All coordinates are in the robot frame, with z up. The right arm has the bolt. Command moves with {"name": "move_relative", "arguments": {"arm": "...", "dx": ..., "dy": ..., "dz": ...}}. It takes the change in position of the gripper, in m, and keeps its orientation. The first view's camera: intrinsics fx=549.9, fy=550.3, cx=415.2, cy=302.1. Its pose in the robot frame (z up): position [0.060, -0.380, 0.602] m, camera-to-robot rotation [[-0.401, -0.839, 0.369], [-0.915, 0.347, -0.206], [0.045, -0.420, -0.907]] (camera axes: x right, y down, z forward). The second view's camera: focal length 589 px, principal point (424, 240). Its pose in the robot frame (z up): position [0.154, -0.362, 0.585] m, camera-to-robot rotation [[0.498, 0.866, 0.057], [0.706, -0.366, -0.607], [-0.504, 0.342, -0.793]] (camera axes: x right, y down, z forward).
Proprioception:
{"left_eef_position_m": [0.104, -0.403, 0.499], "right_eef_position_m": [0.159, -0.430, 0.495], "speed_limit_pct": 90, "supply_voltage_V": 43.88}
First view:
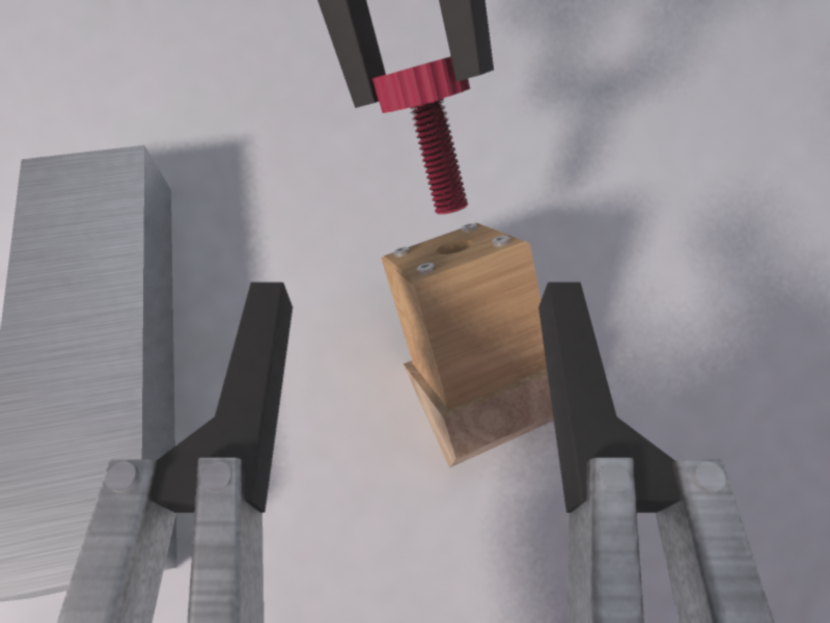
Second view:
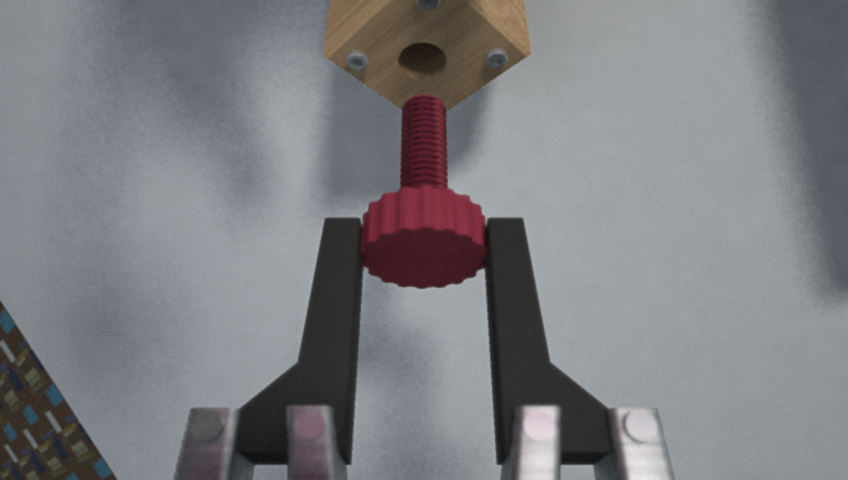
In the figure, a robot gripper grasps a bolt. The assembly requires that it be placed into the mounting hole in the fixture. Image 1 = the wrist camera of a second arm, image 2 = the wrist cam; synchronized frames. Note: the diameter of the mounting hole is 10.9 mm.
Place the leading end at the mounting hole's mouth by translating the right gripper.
{"name": "move_relative", "arguments": {"arm": "right", "dx": -0.009, "dy": 0.003, "dz": -0.004}}
